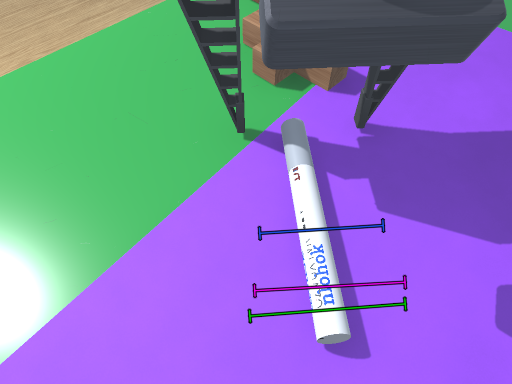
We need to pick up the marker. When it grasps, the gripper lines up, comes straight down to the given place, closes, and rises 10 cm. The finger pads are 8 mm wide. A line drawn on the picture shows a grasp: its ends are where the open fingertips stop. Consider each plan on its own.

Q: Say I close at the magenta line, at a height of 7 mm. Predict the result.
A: It's held firmly, and lifts cleanly.

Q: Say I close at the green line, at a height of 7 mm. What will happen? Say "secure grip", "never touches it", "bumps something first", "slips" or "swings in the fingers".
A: secure grip

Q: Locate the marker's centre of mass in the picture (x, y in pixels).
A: (309, 213)
